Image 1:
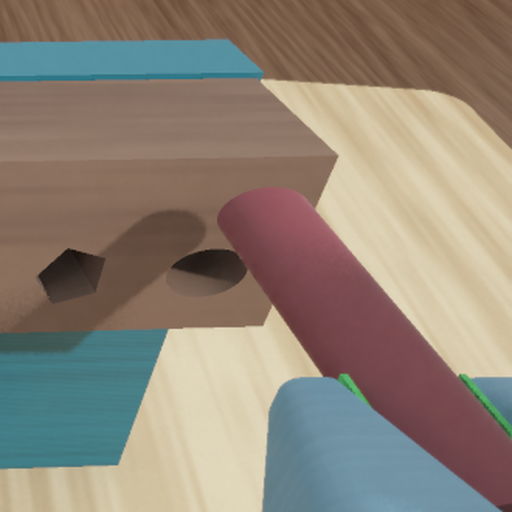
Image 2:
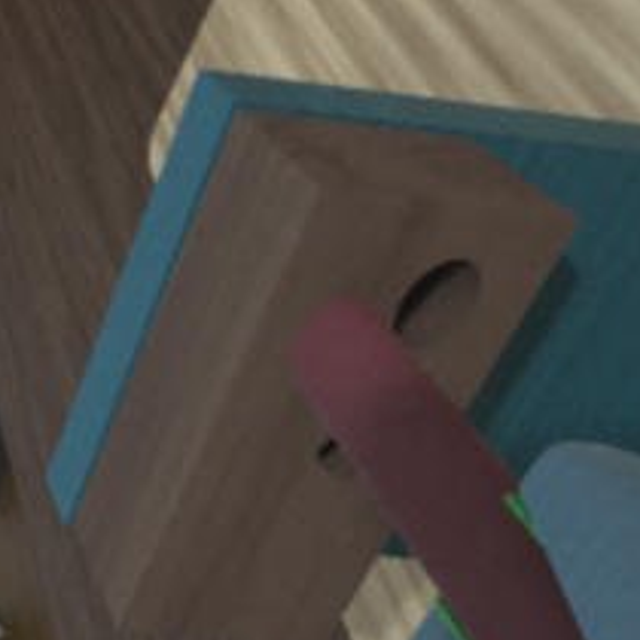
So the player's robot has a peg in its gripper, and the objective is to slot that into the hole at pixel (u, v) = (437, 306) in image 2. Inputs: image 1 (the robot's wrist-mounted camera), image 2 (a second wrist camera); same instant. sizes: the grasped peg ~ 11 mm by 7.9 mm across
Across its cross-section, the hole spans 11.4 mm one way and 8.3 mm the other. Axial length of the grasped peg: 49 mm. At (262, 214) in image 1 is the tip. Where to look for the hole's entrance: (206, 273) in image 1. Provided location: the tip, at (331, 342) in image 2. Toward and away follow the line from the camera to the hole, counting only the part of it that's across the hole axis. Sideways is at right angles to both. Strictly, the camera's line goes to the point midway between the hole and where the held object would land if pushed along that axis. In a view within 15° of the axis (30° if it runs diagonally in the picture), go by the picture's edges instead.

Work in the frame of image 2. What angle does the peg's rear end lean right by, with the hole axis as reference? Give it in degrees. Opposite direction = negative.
-2
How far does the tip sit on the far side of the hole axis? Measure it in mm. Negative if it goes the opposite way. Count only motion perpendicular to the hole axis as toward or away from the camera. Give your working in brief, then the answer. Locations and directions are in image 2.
Image 2: tip at (331, 342), hole at (437, 306)
Image 1: tip at (262, 214), hole at (206, 273)
Let g be the gap along the axis, d the offset away from image 2's camera, and s the offset to the right in image 2
s ≈ -9.6 mm
In image 2 it looks -3.5 mm out along the axis: 0.67 g + 0.74 d + 0.03 s = -3.5
In image 1 it looks 9.1 mm across the axis (right is positive): -0.97 d + 0.25 s = 9.1
Solving: g = 8.3 mm, d = -11.9 mm
So: -11.9
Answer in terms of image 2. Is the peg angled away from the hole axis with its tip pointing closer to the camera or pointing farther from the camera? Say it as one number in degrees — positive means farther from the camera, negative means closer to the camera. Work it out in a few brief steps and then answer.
If it were straight, the peg would be seen about 41° from end-on
It's seen about 43° from end-on
Its rear end leans 43 - 41 = 2° farther from the camera, so its tip points closer to the camera
So: -2
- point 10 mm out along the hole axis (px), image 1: (239, 318)
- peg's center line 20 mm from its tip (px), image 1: (341, 316)
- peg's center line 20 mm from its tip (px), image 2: (424, 466)
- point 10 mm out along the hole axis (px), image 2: (486, 354)
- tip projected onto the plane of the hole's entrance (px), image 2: (297, 302)
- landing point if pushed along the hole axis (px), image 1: (232, 179)
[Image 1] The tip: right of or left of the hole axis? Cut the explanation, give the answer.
right
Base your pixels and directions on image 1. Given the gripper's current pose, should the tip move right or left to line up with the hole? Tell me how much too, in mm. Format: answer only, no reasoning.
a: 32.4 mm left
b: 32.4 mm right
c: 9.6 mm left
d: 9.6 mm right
c
